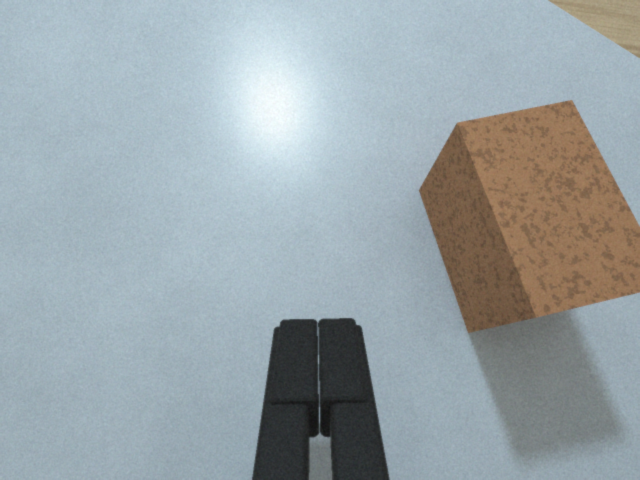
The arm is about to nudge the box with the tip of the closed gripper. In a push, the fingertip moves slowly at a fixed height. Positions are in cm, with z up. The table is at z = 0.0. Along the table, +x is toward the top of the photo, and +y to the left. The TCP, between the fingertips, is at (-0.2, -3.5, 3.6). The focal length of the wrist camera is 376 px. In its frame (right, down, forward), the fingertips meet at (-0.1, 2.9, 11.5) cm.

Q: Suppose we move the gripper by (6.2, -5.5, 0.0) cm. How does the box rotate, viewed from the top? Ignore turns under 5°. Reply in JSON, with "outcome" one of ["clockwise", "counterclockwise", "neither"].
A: {"outcome": "clockwise"}
